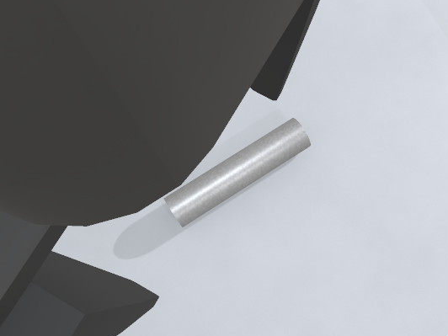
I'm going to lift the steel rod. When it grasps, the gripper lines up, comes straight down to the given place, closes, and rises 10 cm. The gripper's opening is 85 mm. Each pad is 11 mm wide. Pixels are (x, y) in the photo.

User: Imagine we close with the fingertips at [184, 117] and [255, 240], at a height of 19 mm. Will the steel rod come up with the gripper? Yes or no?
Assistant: No
